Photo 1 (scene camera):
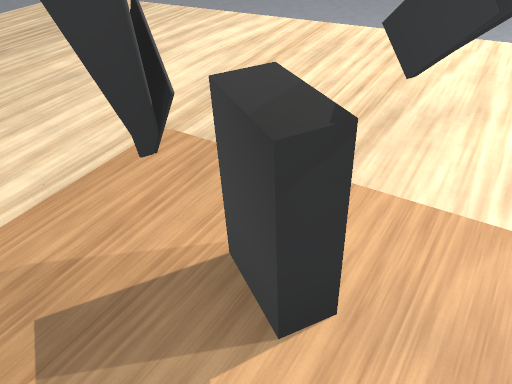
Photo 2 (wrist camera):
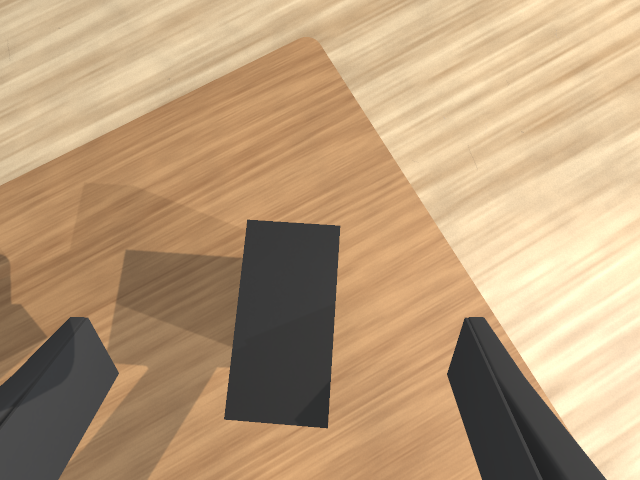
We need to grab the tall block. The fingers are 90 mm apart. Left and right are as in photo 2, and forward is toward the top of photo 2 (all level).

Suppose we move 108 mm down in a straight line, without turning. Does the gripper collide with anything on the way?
Yes
